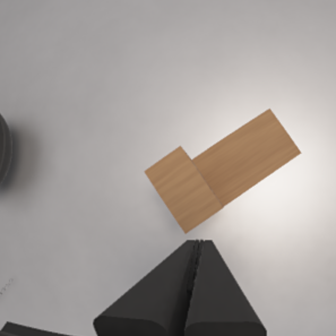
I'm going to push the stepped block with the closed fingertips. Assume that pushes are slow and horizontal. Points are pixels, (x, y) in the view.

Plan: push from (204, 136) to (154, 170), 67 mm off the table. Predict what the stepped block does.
It slides, and turns counterclockwise by about 40° (seen from above).
